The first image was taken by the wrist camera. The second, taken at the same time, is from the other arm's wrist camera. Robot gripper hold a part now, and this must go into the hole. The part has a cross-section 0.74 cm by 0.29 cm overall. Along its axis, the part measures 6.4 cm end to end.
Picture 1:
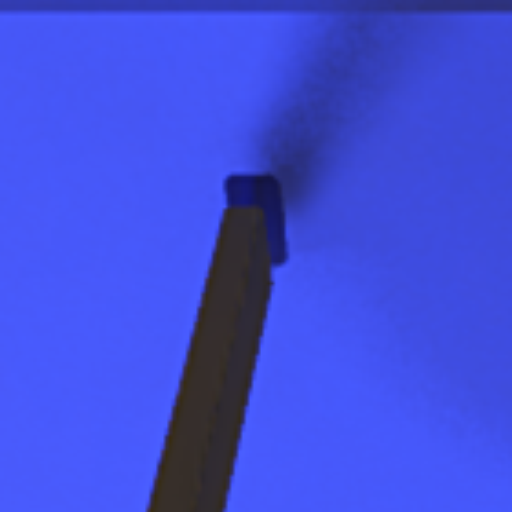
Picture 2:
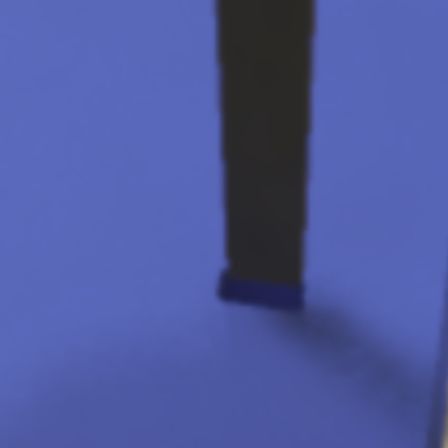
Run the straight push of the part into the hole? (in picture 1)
Yes. It's lined up and straight, so push it straight in.
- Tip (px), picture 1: (248, 248)
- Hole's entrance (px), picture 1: (256, 221)
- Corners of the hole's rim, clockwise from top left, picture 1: (222, 174), (277, 174), (289, 266), (236, 266)
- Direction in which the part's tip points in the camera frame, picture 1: [0.00, -0.63, 0.78]
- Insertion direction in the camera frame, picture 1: [0.00, -0.63, 0.78]
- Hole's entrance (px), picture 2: (261, 289)
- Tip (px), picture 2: (265, 269)
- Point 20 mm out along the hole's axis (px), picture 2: (261, 176)
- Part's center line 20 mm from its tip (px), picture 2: (265, 151)
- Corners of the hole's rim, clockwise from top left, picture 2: (222, 265), (307, 277), (301, 312), (215, 300)
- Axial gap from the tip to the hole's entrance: 3.9 mm
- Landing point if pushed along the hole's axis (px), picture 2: (265, 289)
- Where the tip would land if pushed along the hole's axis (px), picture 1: (255, 216)
